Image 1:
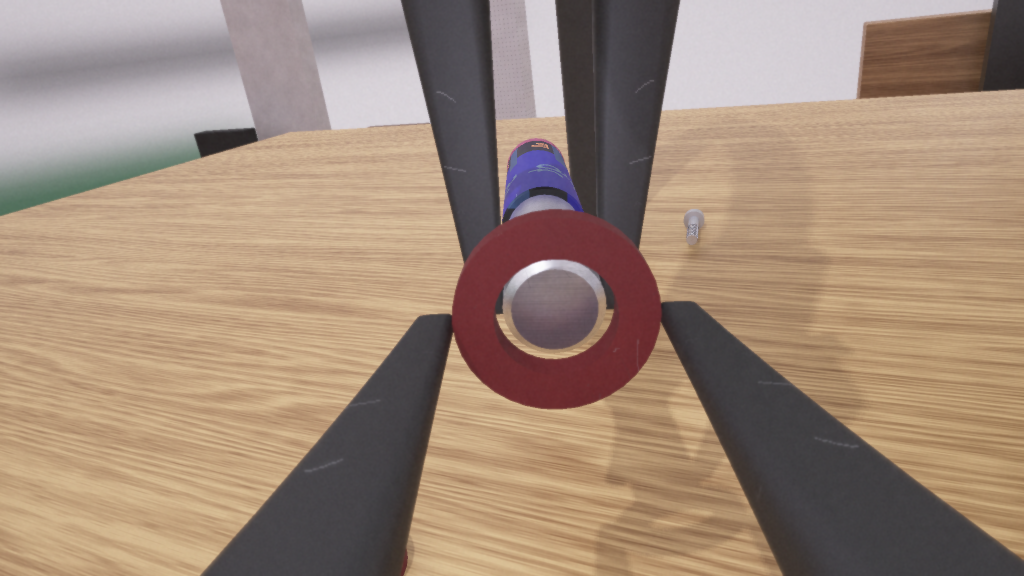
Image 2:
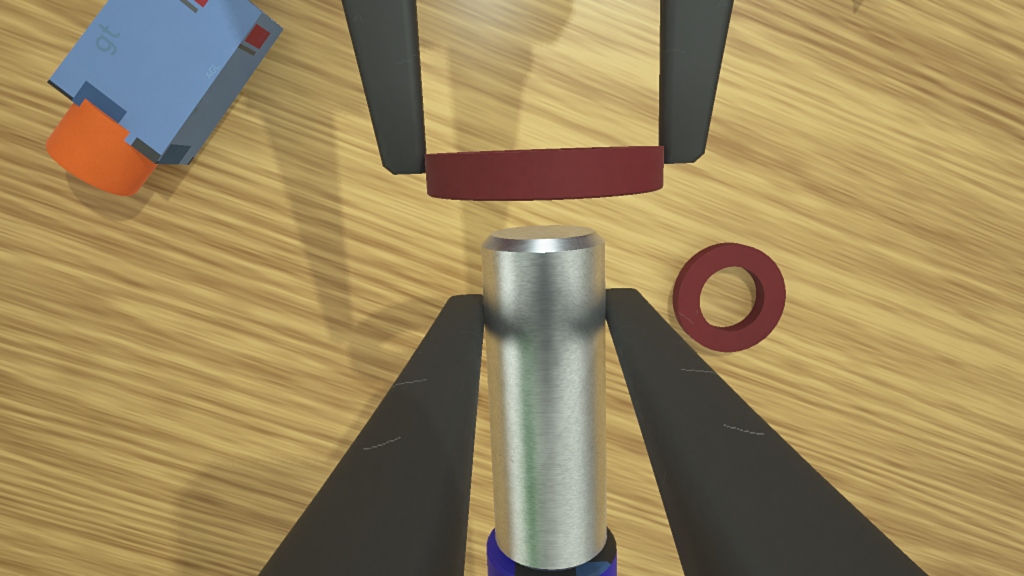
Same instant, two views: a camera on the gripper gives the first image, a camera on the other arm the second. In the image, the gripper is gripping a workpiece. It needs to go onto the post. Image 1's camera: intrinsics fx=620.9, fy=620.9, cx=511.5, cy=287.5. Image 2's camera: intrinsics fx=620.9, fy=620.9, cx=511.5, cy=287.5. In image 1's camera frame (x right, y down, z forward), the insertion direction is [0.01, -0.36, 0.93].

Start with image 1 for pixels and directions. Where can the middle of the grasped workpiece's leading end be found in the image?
(554, 305)

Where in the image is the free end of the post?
(554, 310)

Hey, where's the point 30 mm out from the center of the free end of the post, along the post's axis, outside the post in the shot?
(564, 383)

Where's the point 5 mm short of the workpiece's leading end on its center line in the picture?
(555, 316)

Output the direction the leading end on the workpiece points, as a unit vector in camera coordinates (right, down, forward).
[0.02, -0.36, 0.93]

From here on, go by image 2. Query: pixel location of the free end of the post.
(542, 231)

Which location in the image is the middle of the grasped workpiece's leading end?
(544, 190)

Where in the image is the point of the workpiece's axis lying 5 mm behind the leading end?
(543, 159)

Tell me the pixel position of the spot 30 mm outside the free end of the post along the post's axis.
(537, 51)

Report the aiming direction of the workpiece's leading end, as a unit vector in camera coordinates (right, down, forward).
[0.03, 0.97, 0.23]

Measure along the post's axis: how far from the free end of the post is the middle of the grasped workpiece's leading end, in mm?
7.5 mm

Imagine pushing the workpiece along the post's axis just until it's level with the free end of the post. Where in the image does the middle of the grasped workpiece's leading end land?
(545, 235)

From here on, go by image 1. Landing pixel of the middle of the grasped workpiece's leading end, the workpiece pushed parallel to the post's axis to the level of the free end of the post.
(552, 291)

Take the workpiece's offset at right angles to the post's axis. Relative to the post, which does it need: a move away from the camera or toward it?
away
